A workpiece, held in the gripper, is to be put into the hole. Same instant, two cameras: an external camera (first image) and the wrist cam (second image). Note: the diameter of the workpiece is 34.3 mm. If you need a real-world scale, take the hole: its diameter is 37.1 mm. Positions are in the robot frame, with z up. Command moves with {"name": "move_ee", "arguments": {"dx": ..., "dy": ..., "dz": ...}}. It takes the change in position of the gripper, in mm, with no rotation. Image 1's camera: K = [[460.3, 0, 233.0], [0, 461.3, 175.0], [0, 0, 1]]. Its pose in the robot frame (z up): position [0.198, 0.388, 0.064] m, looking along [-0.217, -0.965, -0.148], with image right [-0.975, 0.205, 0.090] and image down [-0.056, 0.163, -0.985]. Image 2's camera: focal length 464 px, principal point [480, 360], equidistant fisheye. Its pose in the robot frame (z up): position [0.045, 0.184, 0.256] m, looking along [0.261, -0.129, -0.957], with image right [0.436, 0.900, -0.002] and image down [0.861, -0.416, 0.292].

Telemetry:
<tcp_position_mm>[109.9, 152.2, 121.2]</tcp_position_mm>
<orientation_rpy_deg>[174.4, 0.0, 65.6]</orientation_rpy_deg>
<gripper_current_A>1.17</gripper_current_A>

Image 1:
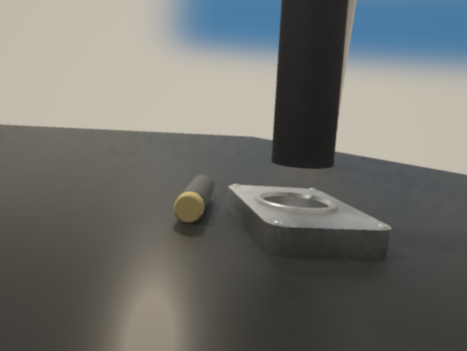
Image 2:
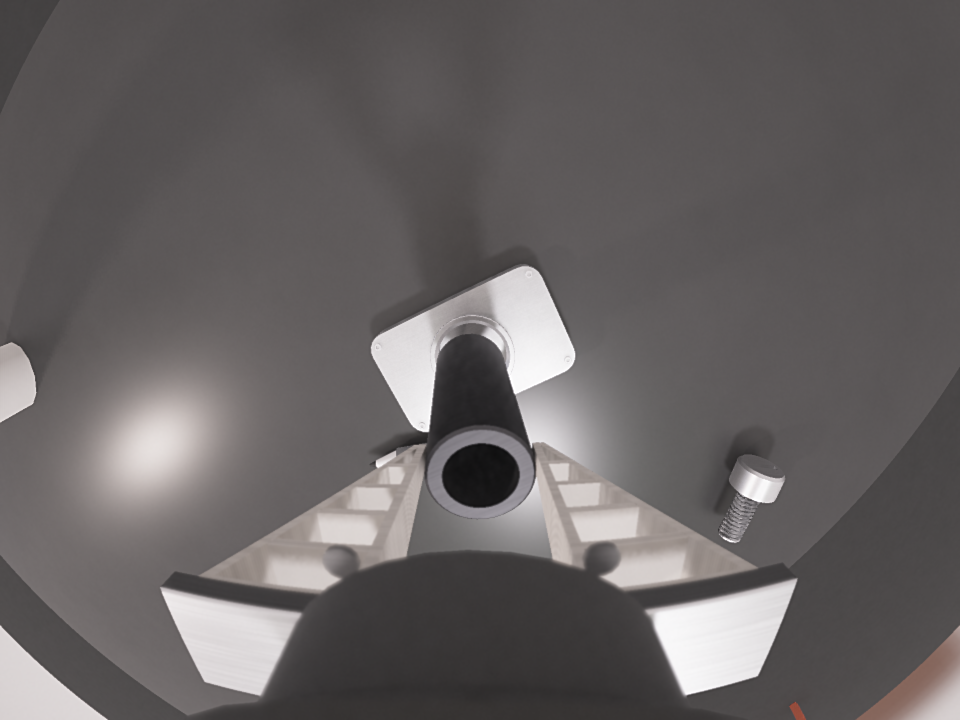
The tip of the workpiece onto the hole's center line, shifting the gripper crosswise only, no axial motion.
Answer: {"name": "move_ee", "arguments": {"dx": 1.3, "dy": 0.1, "dz": 0.0}}
